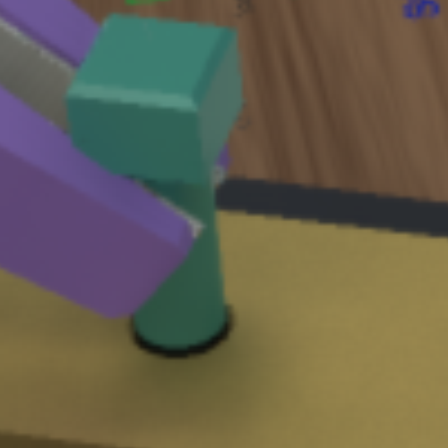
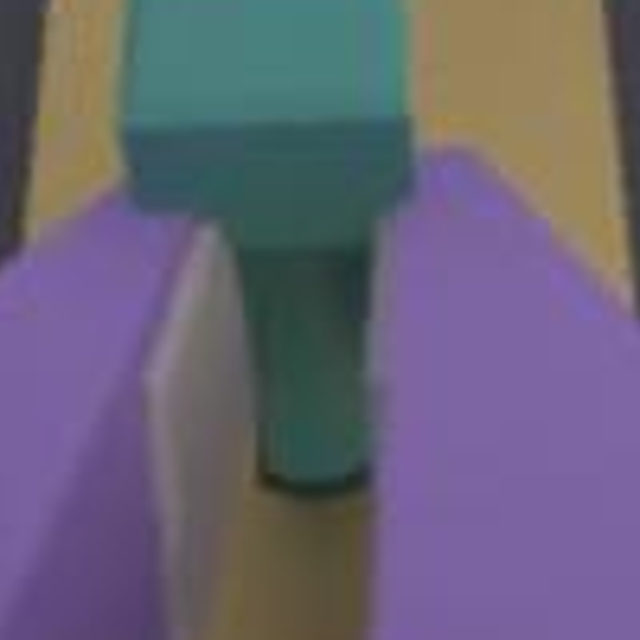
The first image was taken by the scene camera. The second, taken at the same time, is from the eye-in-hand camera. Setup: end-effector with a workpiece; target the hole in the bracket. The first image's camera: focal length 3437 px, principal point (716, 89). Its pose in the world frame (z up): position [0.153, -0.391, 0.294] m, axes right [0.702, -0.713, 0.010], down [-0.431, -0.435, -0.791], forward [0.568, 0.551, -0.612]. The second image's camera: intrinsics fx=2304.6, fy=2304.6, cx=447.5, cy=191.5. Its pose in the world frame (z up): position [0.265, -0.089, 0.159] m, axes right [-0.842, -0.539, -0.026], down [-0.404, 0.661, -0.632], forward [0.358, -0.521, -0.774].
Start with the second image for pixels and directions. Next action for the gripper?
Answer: It's lined up and straight, so push it straight in.
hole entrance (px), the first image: (181, 322)
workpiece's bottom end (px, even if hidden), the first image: (181, 321)
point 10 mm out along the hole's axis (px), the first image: (173, 253)
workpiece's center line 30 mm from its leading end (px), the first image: (157, 108)
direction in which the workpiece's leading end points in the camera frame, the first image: [-0.01, 0.79, 0.61]
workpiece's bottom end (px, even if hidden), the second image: (316, 417)
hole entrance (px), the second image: (317, 419)
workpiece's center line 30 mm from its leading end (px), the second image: (276, 97)
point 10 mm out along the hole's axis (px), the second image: (305, 324)
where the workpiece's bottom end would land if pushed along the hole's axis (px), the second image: (317, 419)
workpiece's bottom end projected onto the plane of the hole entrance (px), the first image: (181, 322)
